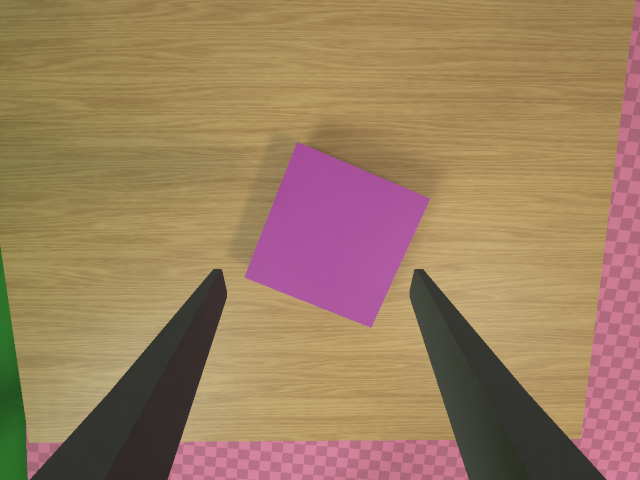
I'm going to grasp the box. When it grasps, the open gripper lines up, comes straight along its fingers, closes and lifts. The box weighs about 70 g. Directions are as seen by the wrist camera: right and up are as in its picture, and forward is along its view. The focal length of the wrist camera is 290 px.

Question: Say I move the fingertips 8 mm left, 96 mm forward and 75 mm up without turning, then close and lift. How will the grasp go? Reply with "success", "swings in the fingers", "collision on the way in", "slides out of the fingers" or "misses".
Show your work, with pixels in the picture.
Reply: Open fingertips: [257, 157] and [358, 157]
Their height above the table: 16 mm
Way in: a finger hits the box at [360, 172].
Answer: collision on the way in

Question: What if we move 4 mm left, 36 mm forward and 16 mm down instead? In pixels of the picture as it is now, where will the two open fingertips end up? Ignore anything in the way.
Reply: [240, 301] and [382, 301]

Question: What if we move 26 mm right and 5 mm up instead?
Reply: [292, 268] and [479, 268]

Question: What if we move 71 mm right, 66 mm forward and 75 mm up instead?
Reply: [374, 144] and [492, 144]
